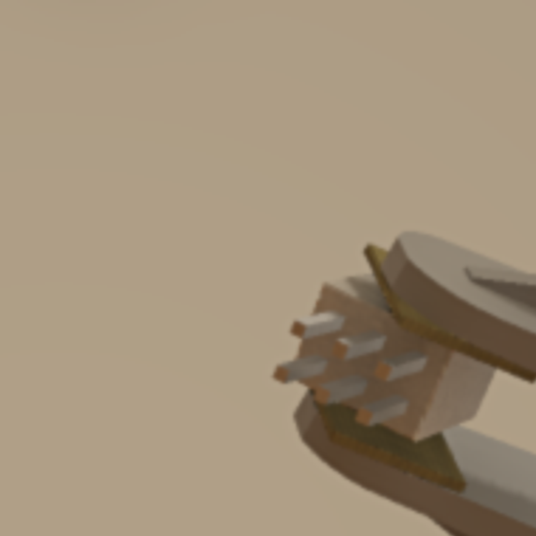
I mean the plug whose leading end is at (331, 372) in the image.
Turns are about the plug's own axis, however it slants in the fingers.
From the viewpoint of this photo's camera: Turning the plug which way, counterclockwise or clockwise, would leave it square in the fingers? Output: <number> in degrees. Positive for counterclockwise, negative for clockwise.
-9
